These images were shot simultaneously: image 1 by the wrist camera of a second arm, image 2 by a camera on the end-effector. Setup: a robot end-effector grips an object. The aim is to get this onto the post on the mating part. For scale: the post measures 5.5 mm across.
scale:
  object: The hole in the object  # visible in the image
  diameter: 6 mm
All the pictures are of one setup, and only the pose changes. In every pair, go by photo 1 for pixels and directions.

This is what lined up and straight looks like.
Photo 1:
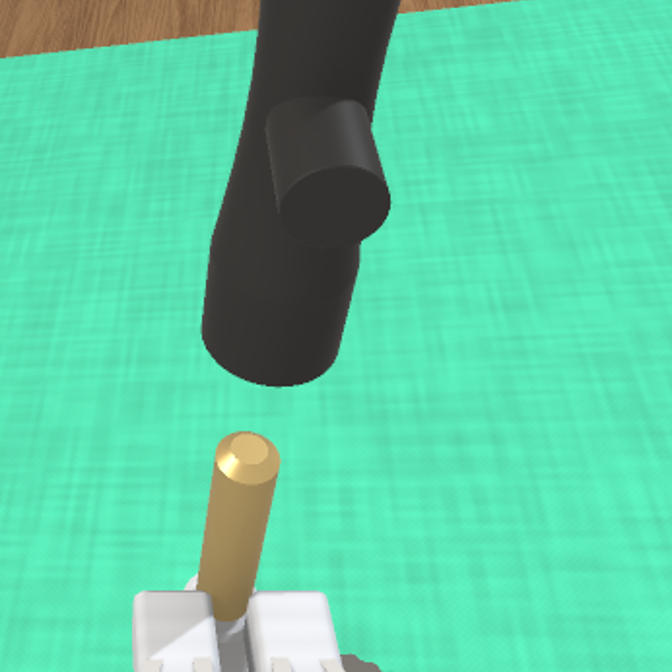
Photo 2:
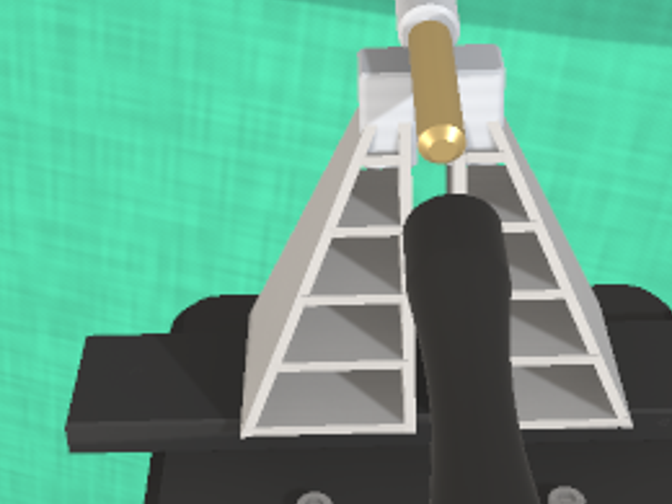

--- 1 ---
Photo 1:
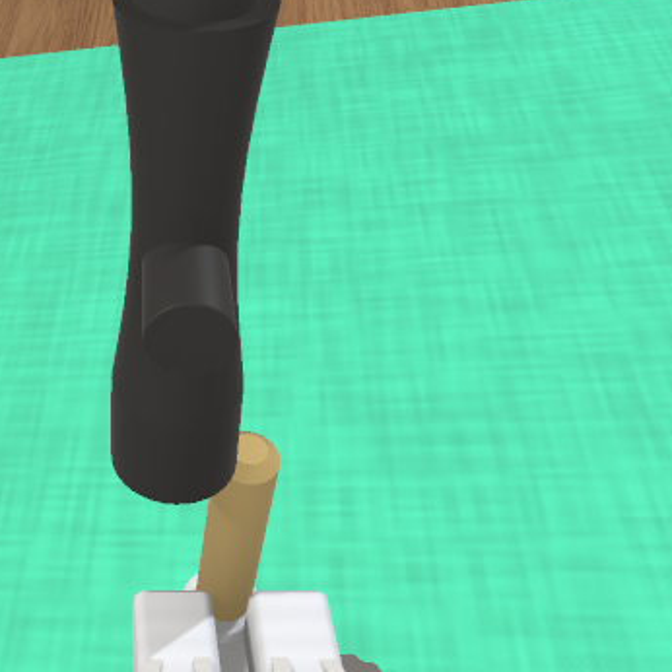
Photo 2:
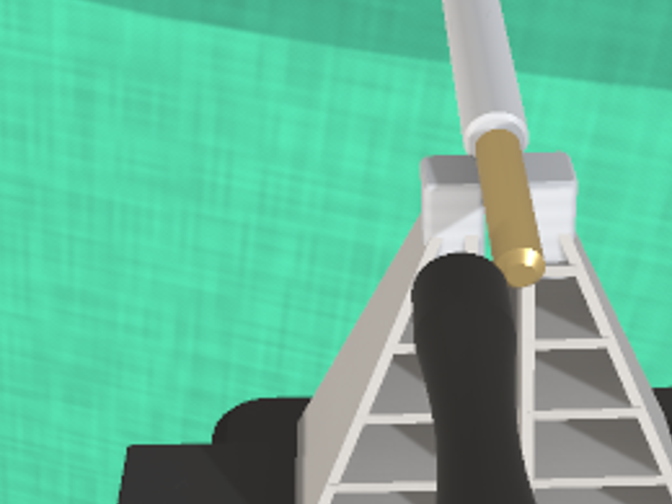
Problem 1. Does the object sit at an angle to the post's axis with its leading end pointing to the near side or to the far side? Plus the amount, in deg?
6.8 degrees to the near side
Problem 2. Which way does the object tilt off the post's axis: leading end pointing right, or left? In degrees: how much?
2.4 degrees right
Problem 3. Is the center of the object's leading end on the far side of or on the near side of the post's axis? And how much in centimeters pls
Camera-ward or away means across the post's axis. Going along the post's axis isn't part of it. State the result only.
0.3 cm to the near side
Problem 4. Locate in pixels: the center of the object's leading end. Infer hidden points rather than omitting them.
(173, 457)
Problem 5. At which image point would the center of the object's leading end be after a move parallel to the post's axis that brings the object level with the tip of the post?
(172, 463)

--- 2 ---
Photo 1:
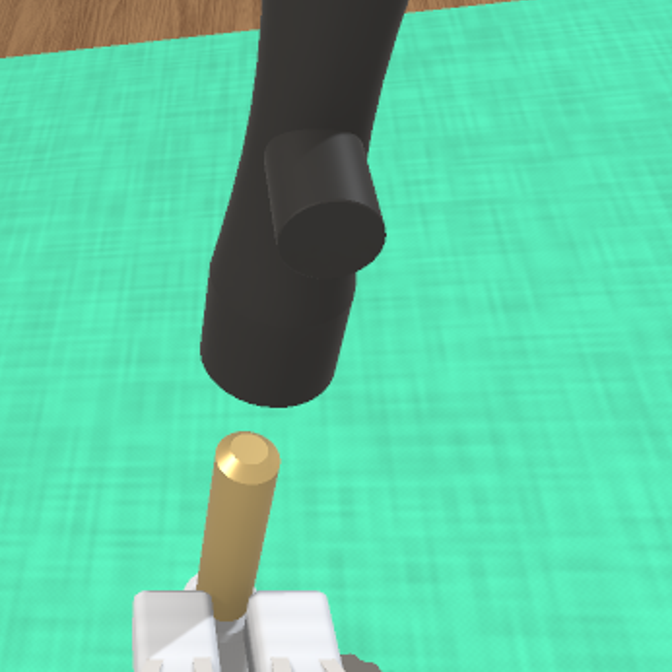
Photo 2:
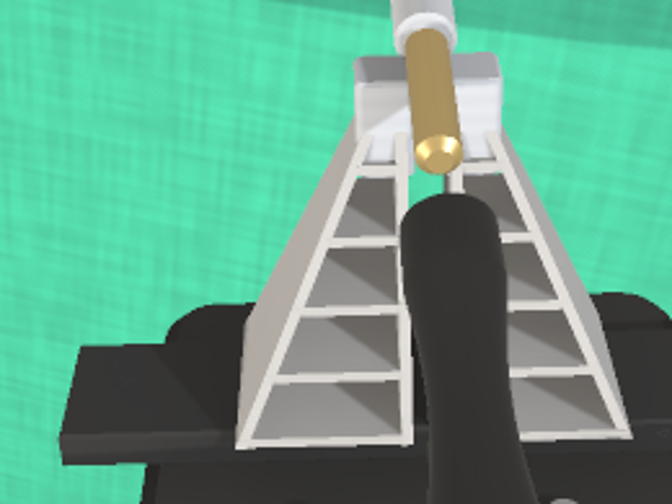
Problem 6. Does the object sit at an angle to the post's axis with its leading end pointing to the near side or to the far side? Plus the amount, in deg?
0.0 degrees
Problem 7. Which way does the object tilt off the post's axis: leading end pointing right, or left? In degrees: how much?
0.2 degrees left
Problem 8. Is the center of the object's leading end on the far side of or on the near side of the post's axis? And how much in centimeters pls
0.0 cm
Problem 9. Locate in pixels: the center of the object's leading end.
(266, 357)
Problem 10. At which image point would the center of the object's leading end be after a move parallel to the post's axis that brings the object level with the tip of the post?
(250, 449)

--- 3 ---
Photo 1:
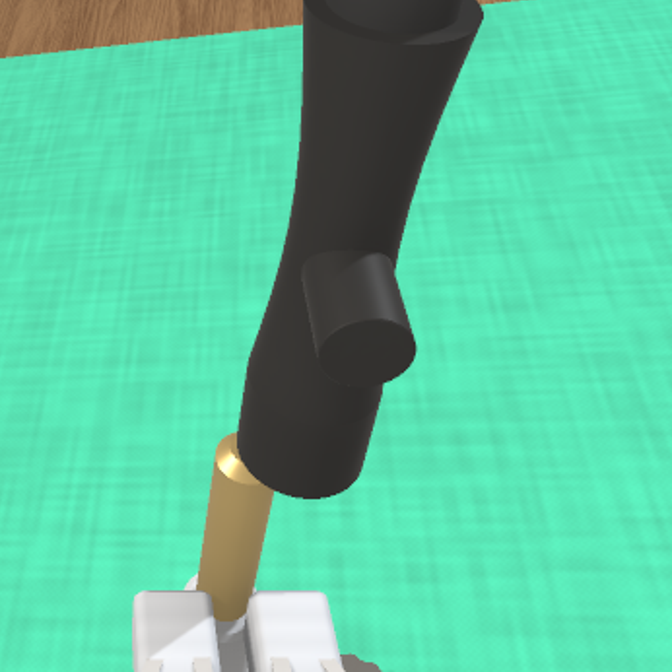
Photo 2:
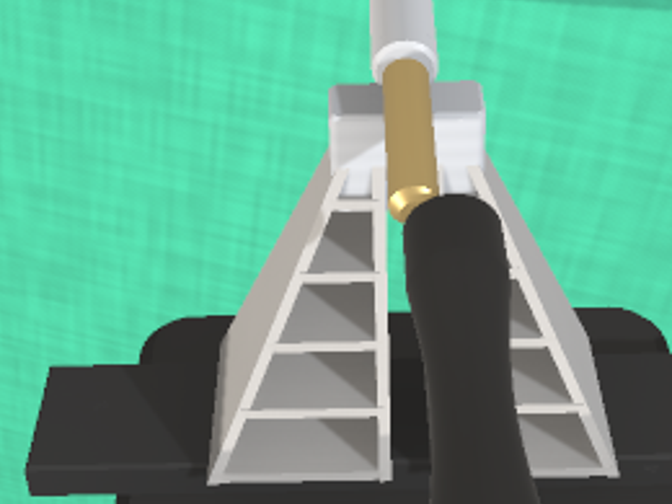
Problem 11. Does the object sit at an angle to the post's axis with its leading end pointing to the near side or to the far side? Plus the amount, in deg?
3.2 degrees to the near side
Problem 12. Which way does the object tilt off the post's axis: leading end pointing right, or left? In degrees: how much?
0.6 degrees right
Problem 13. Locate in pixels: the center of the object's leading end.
(299, 449)
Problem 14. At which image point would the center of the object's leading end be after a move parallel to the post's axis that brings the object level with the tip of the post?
(296, 460)

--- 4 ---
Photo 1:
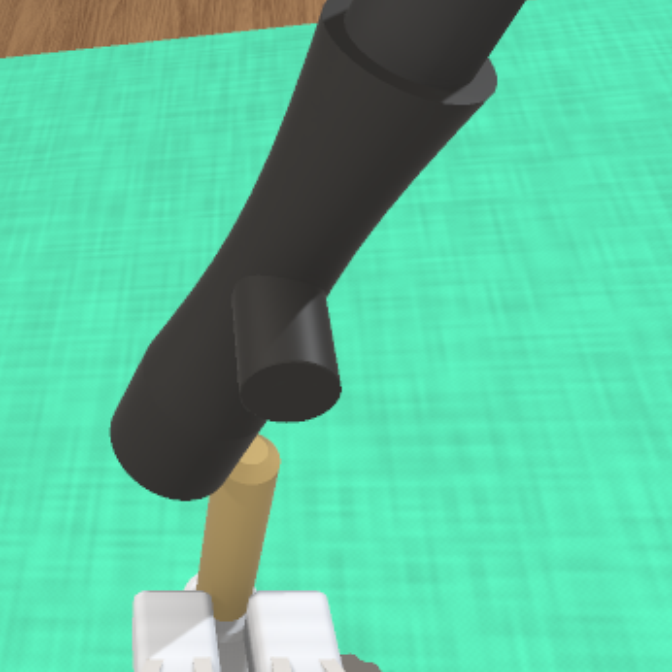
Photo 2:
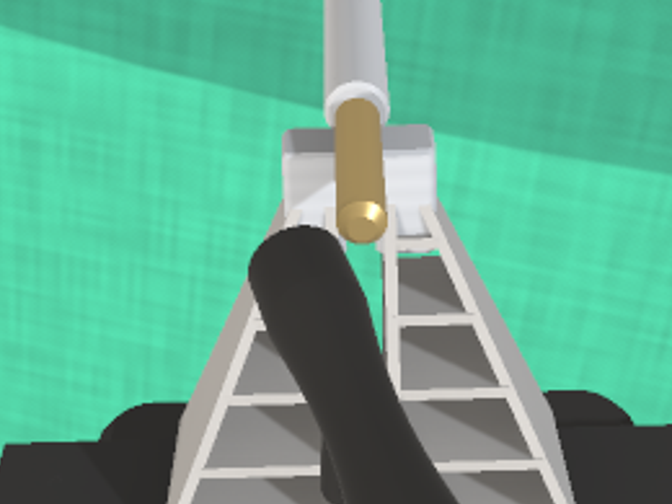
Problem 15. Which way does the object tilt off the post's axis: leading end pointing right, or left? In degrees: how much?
15.9 degrees left
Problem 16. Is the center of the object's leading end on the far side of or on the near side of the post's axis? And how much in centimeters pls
0.3 cm to the near side
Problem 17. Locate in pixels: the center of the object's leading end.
(169, 445)
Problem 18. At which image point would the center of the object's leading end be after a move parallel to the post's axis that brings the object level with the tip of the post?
(167, 468)

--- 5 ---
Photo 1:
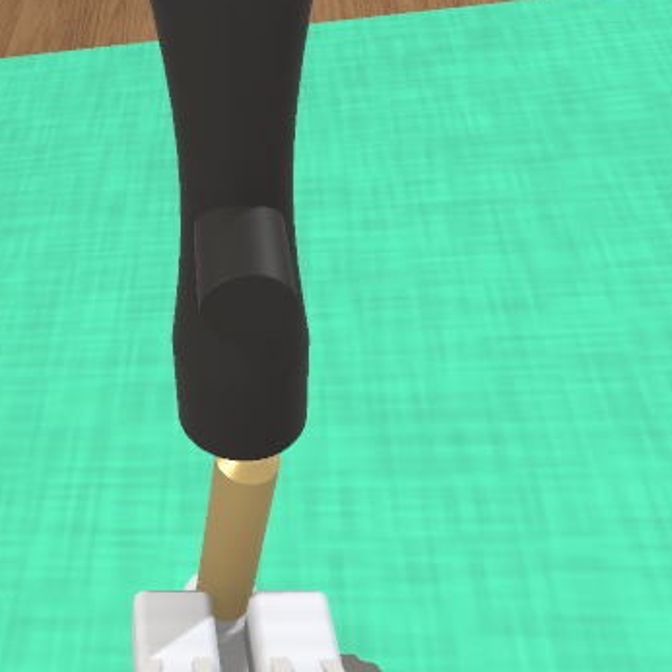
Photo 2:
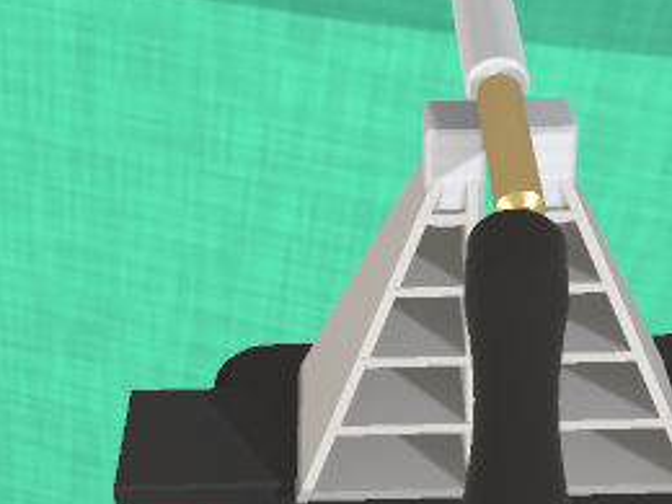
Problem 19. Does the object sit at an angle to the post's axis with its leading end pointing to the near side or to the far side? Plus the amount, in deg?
0.5 degrees to the near side
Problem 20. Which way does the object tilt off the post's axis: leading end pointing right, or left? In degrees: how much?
7.0 degrees right
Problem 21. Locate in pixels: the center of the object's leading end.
(241, 412)
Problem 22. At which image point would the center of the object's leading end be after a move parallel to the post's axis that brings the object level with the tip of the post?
(236, 448)
